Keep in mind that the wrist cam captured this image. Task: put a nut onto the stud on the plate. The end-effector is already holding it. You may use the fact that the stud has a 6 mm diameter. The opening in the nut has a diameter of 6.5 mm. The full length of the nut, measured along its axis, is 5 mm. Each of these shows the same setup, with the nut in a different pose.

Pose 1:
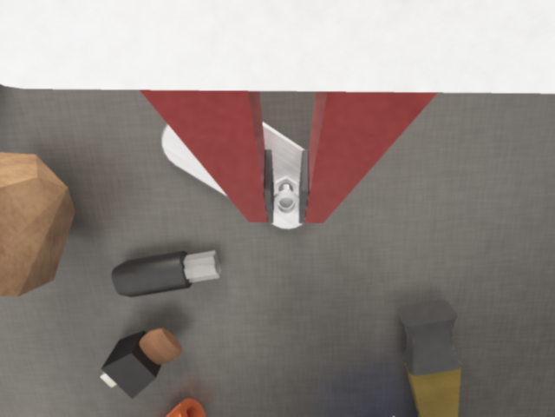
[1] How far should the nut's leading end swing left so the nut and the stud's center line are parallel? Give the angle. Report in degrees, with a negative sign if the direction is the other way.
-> -2.0

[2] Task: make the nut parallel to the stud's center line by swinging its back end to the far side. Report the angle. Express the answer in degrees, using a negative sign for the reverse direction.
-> 0.5

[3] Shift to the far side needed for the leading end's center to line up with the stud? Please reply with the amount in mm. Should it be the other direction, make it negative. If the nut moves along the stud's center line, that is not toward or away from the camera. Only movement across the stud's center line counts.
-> 1.1
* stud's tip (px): (285,201)
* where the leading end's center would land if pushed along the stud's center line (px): (285,198)
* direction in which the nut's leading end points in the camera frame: [-0.02, -0.32, 0.95]
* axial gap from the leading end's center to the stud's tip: 3.1 mm

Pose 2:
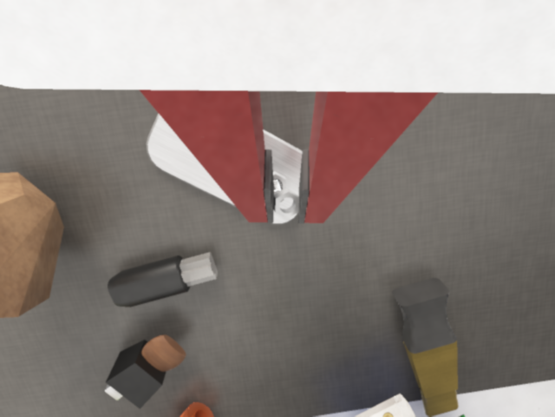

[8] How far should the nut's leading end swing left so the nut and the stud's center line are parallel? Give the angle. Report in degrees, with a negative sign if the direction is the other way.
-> -6.9
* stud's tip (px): (277,196)
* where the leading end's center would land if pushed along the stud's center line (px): (283,196)
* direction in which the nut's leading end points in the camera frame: [-0.19, -0.32, 0.93]
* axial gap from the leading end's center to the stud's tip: 6.7 mm

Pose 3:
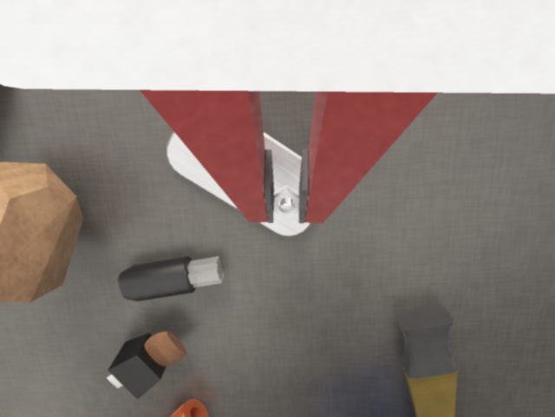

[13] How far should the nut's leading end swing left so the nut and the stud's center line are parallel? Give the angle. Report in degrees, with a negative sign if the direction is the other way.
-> -2.5

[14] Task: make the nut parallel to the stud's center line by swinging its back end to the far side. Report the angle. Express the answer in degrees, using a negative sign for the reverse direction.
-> 0.0

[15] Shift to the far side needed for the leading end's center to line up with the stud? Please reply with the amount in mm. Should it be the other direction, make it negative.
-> 6.6
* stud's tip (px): (286,210)
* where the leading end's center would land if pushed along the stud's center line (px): (286,196)
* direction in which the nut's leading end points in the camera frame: [-0.03, -0.33, 0.94]
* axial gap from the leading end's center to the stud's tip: 7.1 mm

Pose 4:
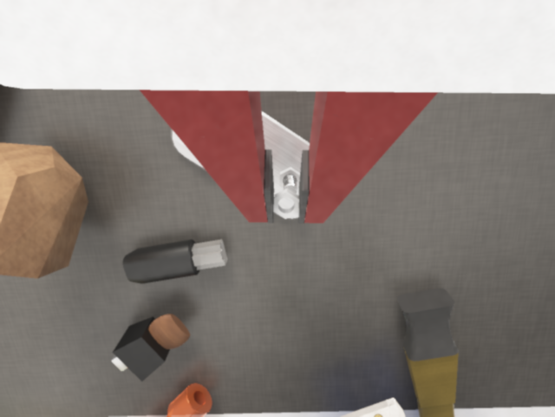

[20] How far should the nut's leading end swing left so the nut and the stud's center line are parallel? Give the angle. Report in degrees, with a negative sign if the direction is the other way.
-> 0.2

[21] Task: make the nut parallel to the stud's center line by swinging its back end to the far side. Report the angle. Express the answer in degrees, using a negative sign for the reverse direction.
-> 0.0

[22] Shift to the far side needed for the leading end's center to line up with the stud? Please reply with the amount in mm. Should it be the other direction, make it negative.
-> -0.7
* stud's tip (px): (290,191)
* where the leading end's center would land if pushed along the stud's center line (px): (286,192)
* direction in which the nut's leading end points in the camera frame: [0.02, -0.33, 0.94]
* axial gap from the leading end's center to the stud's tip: 11.9 mm

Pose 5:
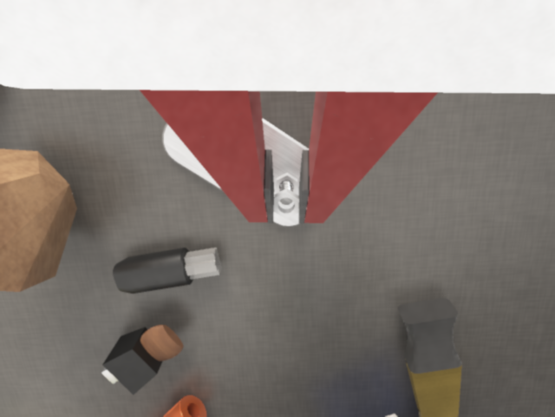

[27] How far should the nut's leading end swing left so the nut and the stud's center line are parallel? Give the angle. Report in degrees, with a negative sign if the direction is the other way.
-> 0.0

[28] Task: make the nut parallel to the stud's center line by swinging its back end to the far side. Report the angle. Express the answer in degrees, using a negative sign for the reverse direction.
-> 0.0

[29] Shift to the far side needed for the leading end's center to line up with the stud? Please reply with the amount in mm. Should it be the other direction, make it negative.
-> 0.0
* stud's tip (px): (286,198)
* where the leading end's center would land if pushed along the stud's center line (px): (286,198)
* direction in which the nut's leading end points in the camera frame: [0.02, -0.33, 0.94]
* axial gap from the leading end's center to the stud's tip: 3.7 mm

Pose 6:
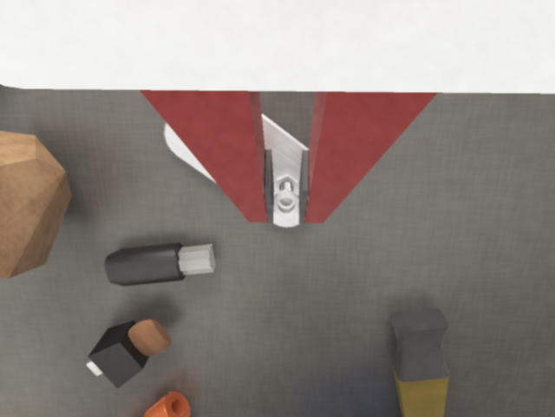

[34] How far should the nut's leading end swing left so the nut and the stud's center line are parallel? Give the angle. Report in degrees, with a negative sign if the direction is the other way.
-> 0.0

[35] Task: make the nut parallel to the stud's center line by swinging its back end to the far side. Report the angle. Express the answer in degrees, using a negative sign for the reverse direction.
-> 0.0

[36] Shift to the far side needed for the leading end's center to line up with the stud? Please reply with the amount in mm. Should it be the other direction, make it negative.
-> 0.0
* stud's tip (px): (286,199)
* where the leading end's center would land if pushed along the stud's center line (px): (286,199)
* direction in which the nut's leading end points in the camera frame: [0.02, -0.33, 0.94]
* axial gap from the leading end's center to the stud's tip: 2.3 mm

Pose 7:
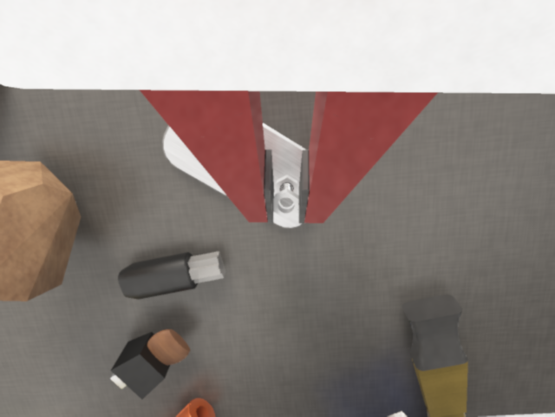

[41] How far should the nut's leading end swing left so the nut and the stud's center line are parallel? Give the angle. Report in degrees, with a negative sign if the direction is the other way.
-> 3.1

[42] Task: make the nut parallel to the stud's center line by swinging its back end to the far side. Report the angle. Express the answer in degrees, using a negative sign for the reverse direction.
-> 0.5

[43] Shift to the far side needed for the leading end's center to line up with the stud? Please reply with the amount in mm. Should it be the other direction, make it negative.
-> 1.2
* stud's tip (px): (286,200)
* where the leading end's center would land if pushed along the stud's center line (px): (286,197)
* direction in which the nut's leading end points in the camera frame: [0.07, -0.32, 0.94]
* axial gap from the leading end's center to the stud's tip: 4.5 mm

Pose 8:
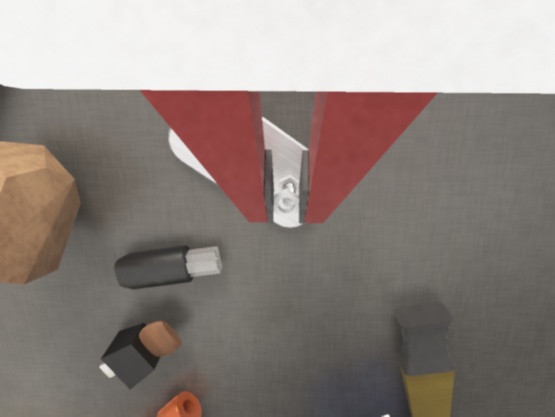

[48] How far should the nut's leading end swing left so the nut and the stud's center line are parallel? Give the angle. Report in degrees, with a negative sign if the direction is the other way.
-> 0.0

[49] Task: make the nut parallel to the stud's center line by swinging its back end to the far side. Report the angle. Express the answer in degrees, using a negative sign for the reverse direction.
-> -0.1

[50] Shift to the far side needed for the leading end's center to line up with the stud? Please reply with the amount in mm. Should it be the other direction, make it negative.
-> 1.6
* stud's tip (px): (289,200)
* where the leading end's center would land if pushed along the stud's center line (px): (286,196)
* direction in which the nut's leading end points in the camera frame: [0.02, -0.33, 0.94]
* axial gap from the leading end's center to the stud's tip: 6.1 mm
